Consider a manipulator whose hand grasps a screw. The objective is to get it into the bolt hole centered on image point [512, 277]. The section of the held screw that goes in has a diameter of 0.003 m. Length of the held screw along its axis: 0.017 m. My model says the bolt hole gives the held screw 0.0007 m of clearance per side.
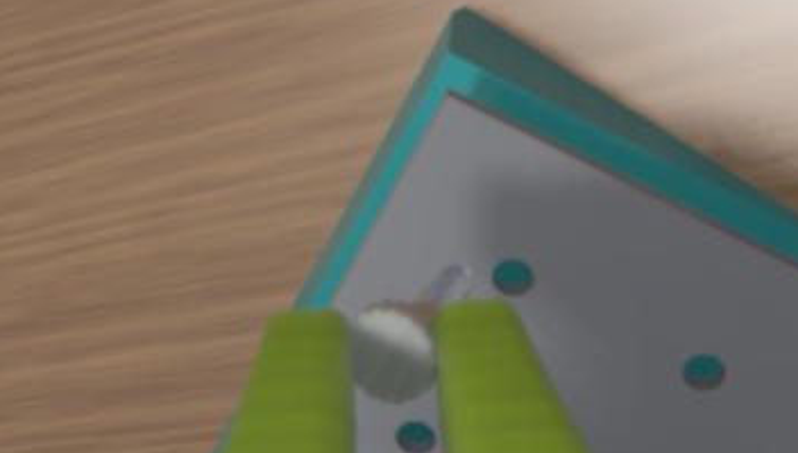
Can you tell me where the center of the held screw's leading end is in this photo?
x=457, y=281
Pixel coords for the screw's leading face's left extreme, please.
x=440, y=279
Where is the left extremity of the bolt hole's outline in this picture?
x=491, y=277
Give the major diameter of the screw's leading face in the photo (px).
36 px
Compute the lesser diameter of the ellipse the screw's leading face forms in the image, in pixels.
32 px
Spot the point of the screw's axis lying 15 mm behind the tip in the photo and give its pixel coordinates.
x=397, y=346
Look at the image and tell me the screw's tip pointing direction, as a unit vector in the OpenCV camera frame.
[0.38, -0.13, 0.91]
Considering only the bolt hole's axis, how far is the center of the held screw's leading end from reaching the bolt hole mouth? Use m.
0.0231 m
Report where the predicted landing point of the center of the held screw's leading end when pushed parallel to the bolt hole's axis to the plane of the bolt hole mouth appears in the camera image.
x=463, y=168
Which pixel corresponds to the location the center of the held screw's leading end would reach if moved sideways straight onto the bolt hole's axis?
x=515, y=408
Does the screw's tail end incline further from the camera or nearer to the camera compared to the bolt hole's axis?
nearer
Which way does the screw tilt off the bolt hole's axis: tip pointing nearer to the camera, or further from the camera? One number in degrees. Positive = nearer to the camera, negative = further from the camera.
-9
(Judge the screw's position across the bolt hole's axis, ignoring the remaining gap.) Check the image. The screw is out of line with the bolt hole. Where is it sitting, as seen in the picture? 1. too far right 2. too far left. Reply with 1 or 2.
2
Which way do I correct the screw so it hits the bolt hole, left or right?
right
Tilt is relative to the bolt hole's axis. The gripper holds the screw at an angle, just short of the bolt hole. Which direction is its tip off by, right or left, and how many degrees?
Right, 15 degrees
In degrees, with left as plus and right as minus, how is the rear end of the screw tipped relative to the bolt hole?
+15°
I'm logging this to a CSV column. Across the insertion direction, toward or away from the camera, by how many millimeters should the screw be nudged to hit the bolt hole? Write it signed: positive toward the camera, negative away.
-12.0
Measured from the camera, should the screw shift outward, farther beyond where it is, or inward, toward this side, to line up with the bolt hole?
Outward
